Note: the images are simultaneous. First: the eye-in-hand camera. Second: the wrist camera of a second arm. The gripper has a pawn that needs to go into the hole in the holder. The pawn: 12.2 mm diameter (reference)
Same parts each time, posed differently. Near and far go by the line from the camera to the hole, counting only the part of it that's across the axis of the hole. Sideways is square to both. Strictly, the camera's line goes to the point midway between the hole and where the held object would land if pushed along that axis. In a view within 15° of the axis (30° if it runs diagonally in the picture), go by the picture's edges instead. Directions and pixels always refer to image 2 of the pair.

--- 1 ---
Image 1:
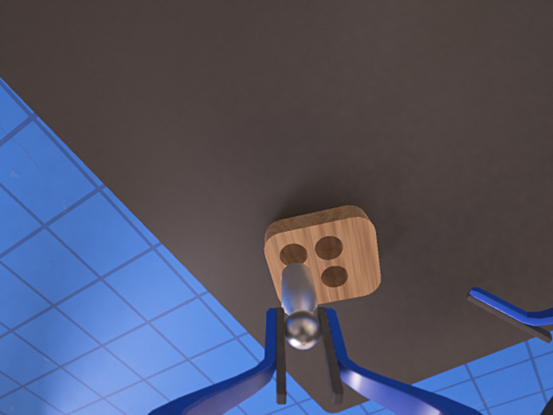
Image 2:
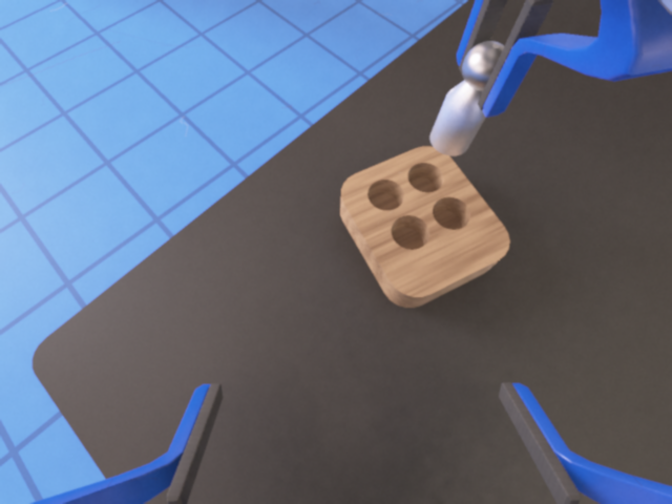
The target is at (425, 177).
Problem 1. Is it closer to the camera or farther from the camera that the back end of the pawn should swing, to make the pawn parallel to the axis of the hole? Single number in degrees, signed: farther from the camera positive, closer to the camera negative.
-2
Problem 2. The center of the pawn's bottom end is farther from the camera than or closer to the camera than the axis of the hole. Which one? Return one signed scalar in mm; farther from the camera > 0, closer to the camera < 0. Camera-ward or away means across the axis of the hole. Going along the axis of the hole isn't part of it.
2
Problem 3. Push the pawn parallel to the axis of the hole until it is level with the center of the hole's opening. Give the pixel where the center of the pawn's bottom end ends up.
(433, 176)

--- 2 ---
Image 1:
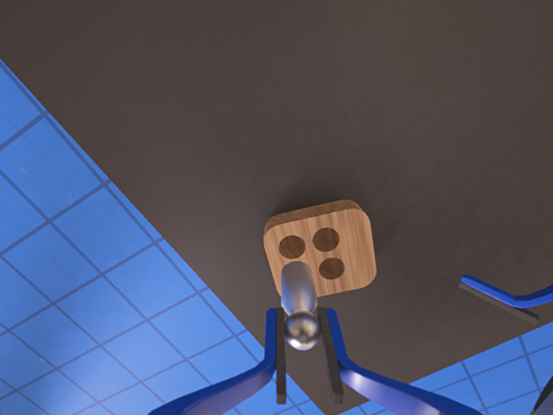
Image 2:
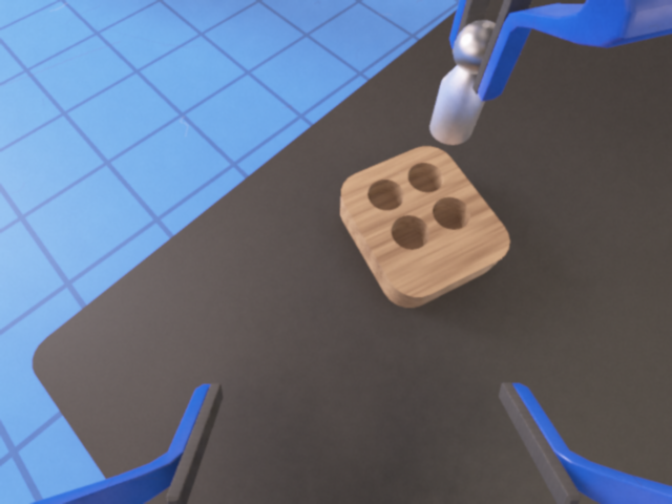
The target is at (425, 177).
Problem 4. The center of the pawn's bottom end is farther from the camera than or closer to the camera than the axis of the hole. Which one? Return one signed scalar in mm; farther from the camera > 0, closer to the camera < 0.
1
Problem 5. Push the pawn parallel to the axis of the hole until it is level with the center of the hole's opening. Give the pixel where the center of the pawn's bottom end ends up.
(430, 176)

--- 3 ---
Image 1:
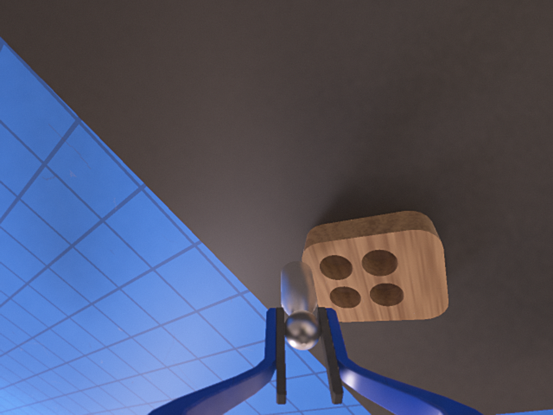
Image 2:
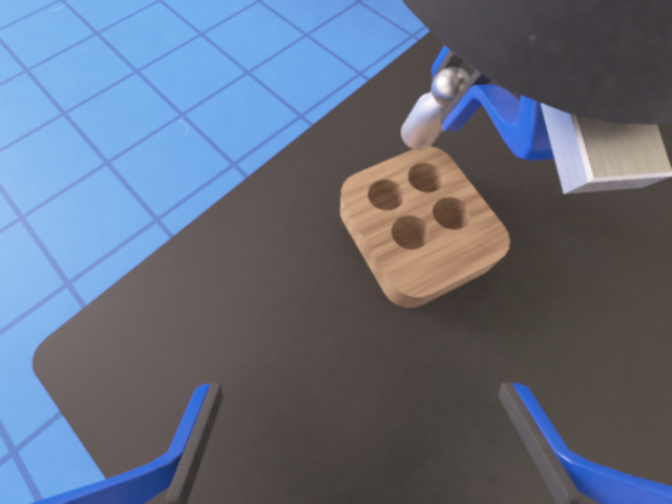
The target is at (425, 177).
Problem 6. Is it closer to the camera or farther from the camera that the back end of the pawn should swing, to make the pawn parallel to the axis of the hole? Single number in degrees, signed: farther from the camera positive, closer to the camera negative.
9
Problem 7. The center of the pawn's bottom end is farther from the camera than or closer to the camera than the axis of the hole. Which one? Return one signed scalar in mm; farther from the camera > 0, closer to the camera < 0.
13
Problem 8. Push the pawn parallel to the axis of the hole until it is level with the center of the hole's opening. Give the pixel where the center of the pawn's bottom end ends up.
(414, 144)

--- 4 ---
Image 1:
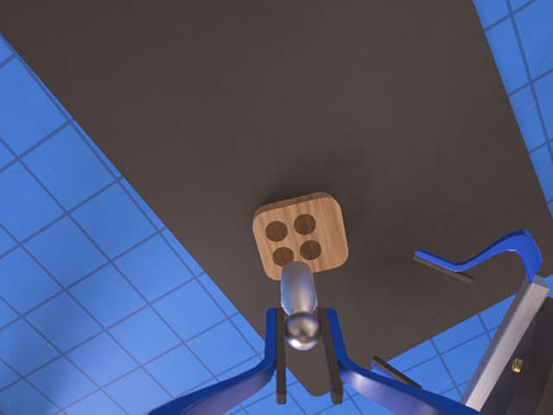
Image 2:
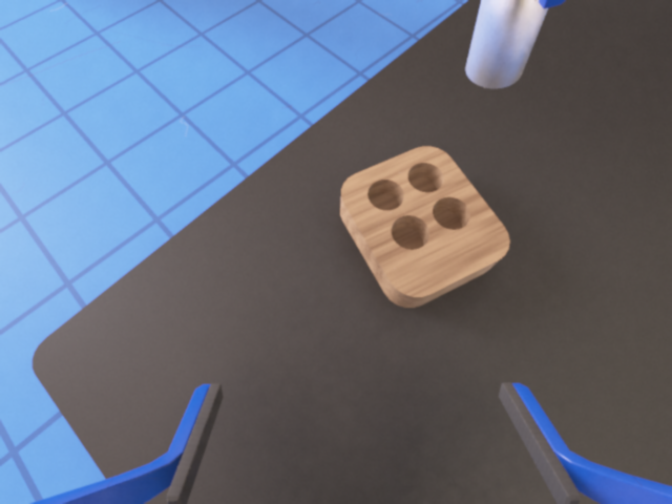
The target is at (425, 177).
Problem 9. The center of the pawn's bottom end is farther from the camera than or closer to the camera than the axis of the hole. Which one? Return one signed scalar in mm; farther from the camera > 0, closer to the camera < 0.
-3
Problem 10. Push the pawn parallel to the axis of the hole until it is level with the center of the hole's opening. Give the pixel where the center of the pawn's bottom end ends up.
(437, 189)
